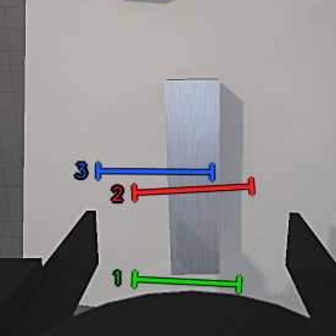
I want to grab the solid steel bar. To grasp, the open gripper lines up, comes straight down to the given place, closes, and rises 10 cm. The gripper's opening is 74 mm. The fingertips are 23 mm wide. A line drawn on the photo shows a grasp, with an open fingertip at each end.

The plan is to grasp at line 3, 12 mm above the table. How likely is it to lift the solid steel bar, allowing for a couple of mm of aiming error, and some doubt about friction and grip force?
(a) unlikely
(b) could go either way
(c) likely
a
